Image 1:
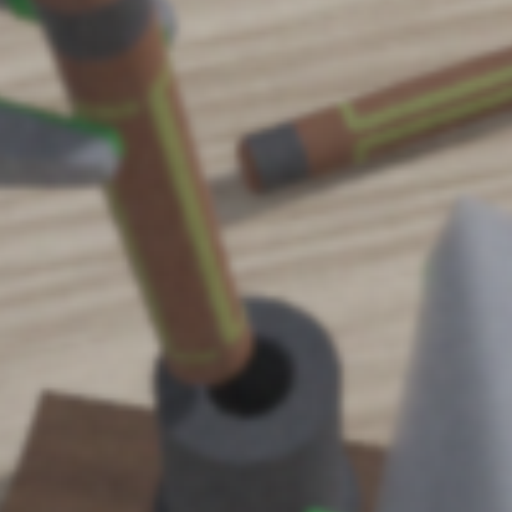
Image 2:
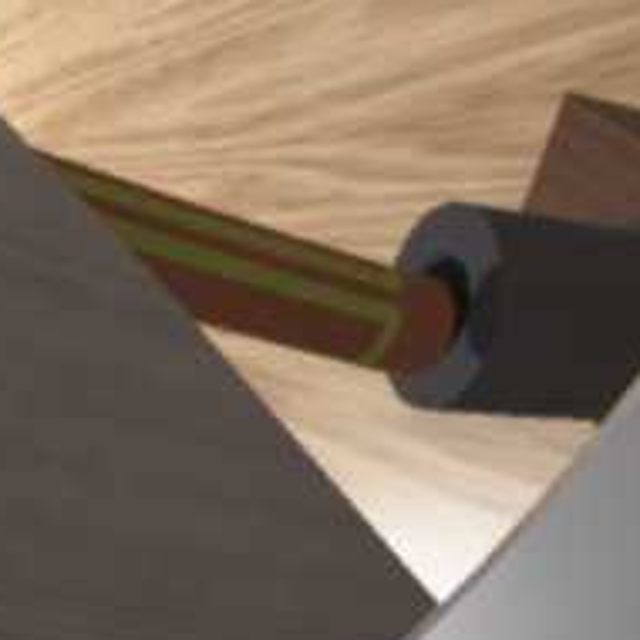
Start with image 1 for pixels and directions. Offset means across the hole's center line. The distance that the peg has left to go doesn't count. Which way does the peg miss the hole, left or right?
left

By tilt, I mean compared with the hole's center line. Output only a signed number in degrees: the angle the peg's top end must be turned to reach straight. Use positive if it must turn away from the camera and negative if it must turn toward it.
7

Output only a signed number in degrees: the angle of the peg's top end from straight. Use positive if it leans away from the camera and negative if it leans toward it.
-7

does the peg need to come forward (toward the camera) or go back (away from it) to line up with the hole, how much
forward, 2 mm

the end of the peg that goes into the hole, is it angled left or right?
right

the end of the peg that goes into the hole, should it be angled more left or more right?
left

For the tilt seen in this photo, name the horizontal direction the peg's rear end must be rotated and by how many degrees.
Right, 5°
